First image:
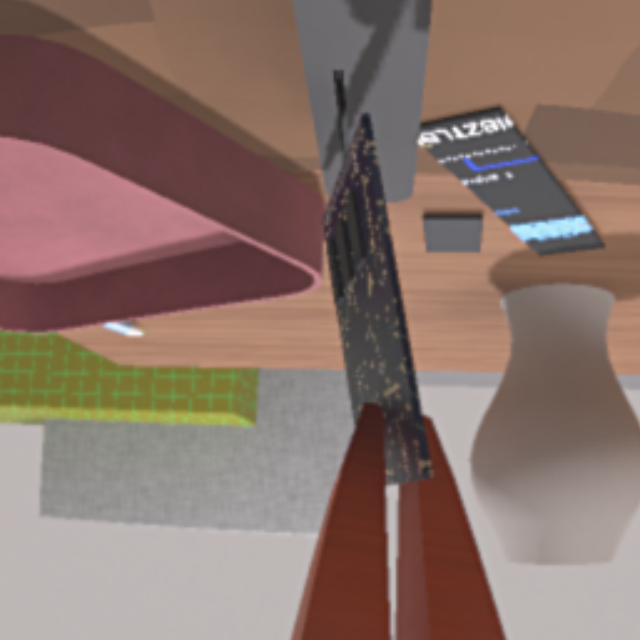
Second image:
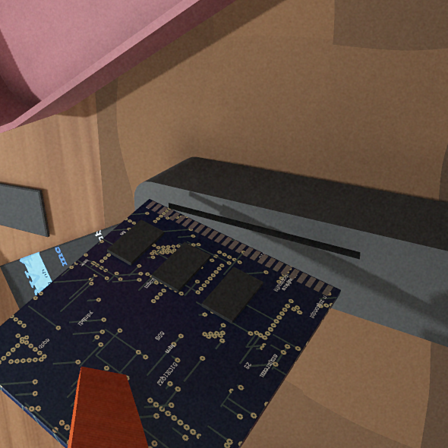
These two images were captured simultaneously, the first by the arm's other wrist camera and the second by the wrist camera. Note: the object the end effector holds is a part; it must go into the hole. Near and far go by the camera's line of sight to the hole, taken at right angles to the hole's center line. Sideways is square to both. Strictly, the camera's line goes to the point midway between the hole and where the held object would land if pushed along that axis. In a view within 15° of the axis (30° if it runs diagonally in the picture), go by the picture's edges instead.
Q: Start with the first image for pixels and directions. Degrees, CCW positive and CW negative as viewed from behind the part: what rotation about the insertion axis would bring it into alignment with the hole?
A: 12°
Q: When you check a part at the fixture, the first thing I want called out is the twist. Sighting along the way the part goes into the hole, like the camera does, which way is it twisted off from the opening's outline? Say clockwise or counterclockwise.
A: clockwise
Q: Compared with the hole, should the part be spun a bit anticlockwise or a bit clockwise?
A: anticlockwise
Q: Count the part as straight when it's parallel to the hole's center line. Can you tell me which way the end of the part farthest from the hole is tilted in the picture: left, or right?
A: Right
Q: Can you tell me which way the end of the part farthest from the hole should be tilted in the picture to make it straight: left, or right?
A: Left
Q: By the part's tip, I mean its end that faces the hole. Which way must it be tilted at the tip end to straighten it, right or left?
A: right
